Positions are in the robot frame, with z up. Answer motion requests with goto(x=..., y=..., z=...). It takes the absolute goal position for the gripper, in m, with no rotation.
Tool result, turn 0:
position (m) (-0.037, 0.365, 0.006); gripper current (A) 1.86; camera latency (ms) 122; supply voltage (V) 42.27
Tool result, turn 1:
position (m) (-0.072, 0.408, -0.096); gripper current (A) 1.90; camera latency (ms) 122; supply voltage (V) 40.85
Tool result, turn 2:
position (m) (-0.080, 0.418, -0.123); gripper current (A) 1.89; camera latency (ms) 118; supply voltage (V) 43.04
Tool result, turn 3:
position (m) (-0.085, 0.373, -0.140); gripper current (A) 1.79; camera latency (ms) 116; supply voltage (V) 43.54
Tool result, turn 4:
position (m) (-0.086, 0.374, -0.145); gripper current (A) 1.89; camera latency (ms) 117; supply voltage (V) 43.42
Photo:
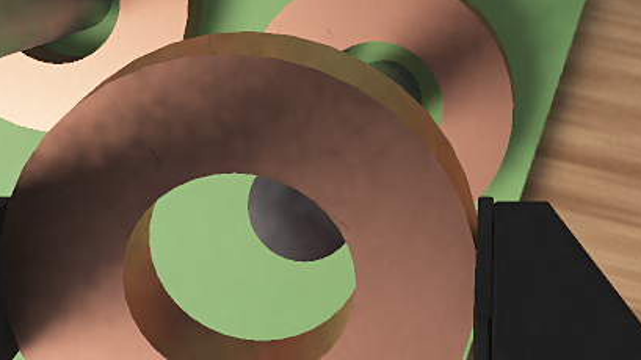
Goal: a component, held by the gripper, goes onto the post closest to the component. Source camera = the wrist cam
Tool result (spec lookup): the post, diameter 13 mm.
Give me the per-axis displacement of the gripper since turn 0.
(-0.049, 0.009, -0.151)
